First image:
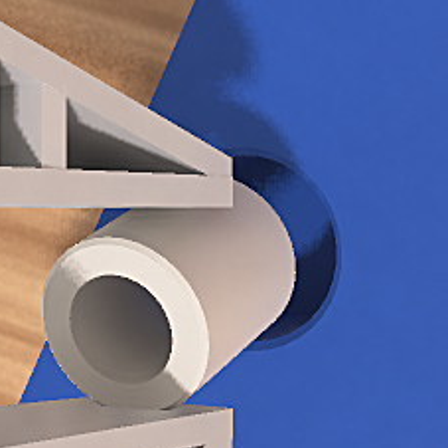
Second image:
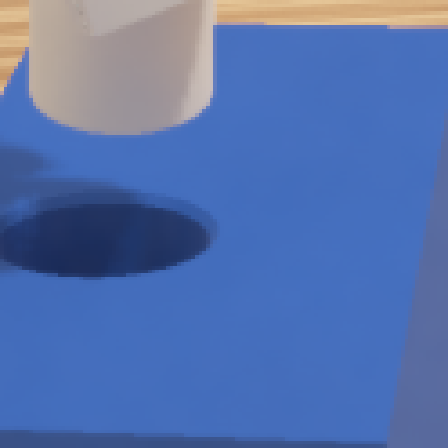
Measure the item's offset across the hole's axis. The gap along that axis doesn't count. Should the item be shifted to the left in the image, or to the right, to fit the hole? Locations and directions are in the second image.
It should be shifted to the left.
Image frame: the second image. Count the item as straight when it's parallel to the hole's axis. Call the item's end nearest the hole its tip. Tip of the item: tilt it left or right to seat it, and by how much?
Right by 2°
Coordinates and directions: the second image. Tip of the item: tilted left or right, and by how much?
Left by 2°
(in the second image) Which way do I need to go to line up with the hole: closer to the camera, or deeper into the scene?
Closer to the camera.
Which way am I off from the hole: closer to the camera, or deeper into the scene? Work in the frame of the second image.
Deeper into the scene.
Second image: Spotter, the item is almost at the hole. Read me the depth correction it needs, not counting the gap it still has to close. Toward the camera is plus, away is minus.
+2 mm
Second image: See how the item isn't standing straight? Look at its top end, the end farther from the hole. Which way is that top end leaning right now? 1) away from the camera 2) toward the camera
2
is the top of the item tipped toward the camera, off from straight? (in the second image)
yes
